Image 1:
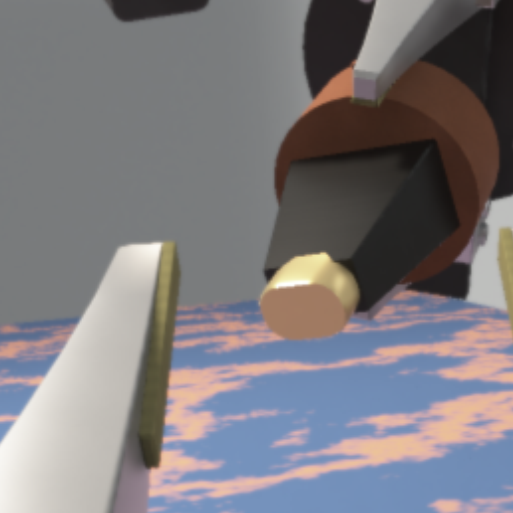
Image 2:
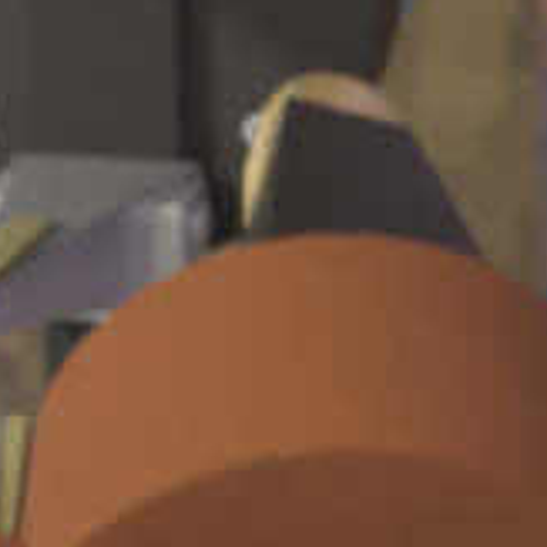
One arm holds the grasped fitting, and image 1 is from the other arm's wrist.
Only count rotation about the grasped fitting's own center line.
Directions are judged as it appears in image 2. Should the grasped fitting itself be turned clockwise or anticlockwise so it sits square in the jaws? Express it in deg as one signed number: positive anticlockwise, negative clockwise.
+19
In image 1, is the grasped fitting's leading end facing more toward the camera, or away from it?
Toward
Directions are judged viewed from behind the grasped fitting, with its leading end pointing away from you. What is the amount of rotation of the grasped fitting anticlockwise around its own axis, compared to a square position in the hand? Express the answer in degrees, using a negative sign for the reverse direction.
-19
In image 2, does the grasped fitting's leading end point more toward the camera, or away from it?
Away
